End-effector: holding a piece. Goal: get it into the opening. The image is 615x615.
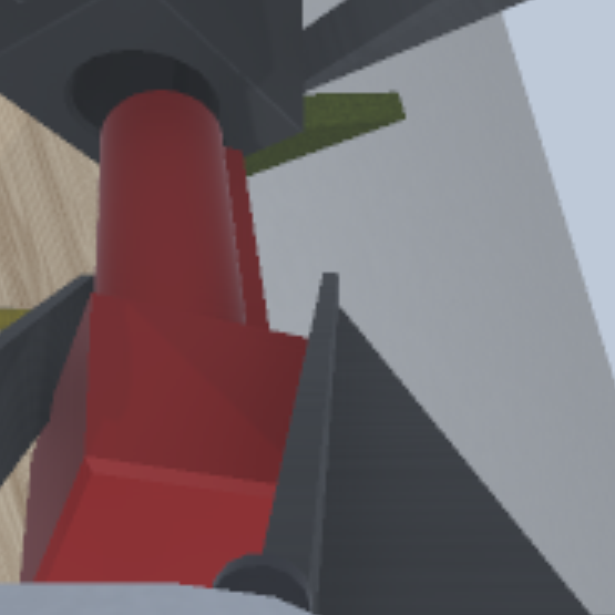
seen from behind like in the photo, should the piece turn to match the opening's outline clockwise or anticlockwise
clockwise

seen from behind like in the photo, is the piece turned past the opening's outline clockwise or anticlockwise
anticlockwise

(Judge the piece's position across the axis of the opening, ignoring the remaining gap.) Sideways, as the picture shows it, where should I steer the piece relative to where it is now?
Further left

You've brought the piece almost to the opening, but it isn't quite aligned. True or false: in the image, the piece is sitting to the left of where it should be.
False

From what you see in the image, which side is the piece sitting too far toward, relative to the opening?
The right

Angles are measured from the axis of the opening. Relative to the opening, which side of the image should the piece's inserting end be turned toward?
Right

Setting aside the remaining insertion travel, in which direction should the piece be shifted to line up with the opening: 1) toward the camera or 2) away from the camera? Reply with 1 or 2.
1

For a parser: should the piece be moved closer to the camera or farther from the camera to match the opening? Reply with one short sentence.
It should be moved closer to the camera.

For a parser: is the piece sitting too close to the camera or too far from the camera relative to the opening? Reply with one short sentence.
It is too far from the camera.

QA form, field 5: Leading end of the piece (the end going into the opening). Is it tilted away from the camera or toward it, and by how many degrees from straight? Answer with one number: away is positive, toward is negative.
19°

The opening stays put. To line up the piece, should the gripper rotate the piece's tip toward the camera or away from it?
Rotate the tip 19° toward the camera.
